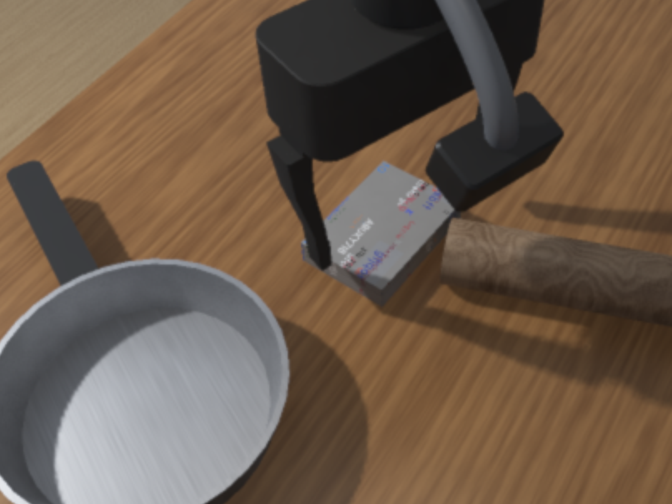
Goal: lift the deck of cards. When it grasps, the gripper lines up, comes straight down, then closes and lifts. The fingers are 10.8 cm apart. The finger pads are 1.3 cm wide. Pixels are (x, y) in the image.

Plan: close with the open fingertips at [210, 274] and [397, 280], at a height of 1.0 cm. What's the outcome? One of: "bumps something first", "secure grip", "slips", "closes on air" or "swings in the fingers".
bumps something first
